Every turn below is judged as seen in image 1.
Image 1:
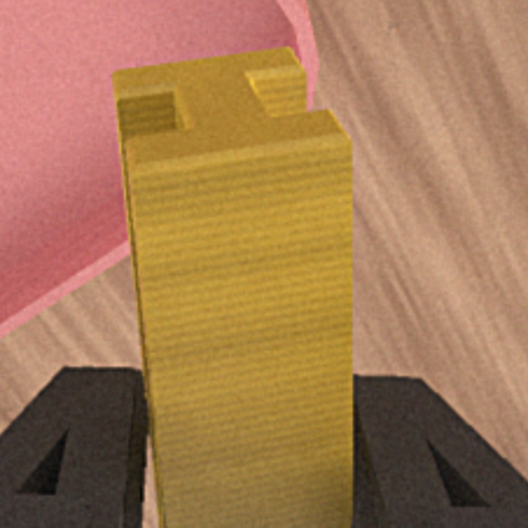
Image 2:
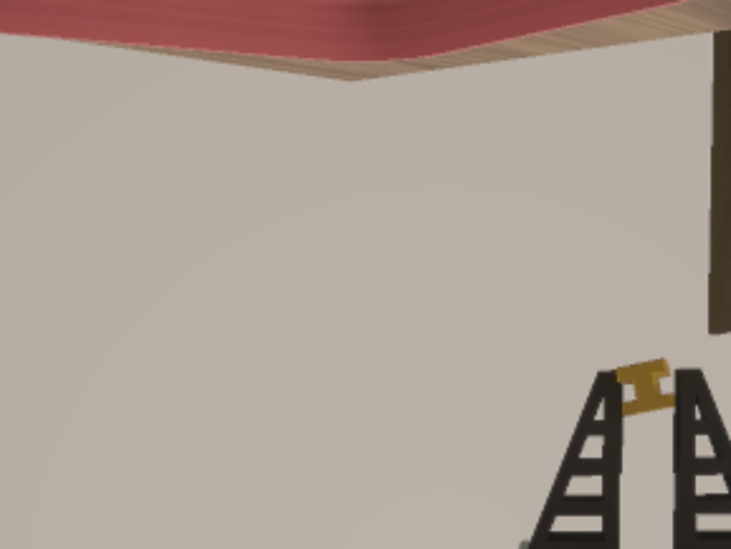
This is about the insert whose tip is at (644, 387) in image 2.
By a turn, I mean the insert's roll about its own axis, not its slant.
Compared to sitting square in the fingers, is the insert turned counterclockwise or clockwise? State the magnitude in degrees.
10.5° counterclockwise
